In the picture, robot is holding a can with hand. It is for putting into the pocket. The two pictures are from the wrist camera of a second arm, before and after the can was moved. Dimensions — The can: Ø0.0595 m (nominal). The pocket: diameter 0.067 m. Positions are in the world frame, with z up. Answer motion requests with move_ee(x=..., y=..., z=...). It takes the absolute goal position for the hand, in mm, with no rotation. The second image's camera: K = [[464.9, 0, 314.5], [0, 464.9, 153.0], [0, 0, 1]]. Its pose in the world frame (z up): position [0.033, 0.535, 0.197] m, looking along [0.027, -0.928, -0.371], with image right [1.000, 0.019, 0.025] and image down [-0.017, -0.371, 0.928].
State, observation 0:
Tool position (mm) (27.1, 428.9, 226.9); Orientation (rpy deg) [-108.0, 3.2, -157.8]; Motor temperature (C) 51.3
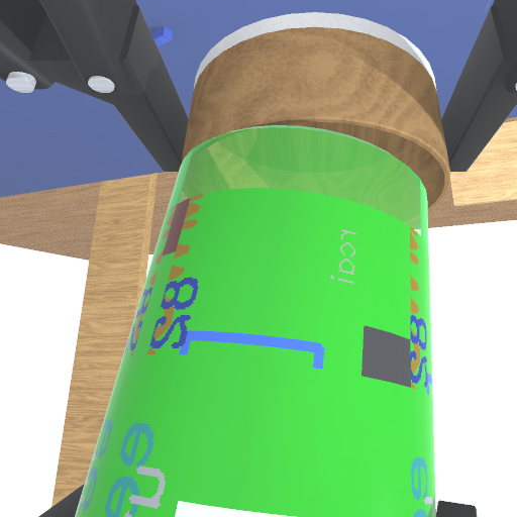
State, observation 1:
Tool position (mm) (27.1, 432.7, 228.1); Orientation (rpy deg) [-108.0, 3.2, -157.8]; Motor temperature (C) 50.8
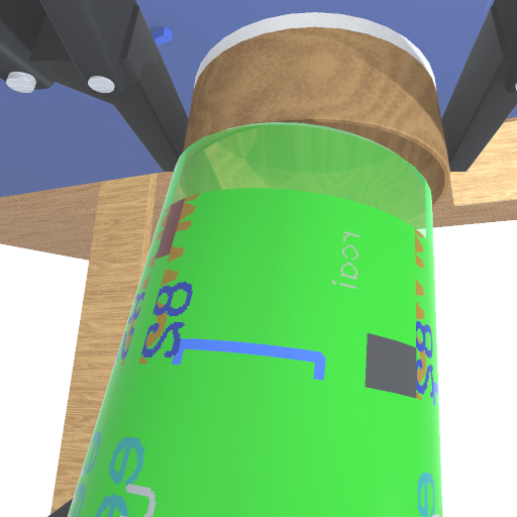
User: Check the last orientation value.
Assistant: [-108.0, 3.2, -157.8]

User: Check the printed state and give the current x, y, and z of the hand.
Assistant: (27.1, 432.7, 228.1)

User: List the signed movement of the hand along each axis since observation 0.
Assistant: (0.0, 3.8, 1.2)

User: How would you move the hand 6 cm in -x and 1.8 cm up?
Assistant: move_ee(x=-32.9, y=432.7, z=246.1)
